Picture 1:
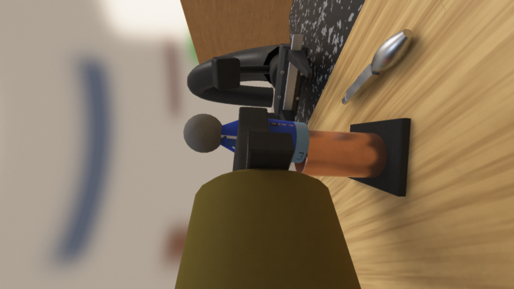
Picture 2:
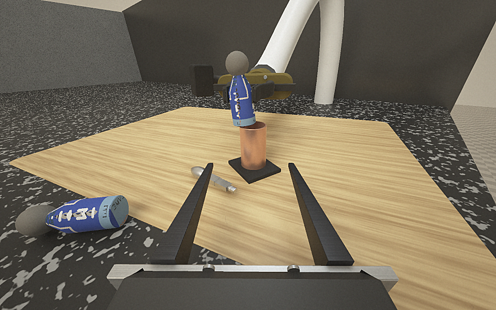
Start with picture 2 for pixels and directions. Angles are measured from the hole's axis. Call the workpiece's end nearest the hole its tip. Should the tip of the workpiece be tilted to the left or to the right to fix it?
The tip should be tilted to the left.

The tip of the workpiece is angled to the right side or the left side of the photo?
It is angled to the right side.

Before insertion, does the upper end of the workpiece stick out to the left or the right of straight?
left

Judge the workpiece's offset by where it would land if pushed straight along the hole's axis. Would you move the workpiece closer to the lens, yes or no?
Yes

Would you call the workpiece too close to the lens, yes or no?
No

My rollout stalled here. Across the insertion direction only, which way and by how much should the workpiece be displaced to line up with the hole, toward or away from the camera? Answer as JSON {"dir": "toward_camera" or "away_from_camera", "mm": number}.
{"dir": "toward_camera", "mm": 2.8}

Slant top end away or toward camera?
toward

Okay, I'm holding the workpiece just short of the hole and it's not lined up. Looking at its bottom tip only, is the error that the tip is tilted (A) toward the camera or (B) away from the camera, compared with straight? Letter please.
A

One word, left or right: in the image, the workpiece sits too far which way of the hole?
left

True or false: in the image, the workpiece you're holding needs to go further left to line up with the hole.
False
